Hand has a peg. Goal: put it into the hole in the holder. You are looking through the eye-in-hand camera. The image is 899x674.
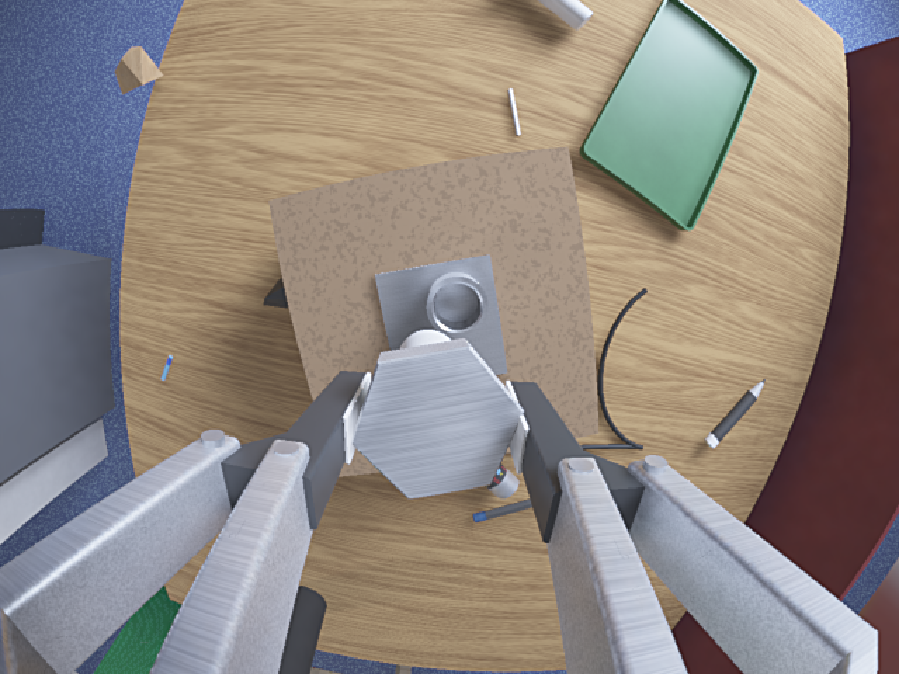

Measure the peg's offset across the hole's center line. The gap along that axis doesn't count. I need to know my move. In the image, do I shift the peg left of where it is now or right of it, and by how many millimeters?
Right of it, 14 mm

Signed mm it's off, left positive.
14 mm

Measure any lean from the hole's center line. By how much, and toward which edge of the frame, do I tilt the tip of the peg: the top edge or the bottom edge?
4° toward the top edge

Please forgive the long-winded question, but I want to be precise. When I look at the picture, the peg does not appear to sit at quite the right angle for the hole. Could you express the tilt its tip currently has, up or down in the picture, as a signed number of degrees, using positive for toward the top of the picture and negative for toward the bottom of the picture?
-4°

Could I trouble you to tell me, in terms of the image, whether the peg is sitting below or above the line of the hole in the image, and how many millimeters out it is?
Below, 13 mm

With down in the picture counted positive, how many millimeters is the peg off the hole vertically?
13 mm

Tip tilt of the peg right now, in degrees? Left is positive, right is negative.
+4°

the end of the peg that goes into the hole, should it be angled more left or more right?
right

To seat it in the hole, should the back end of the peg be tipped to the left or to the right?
left
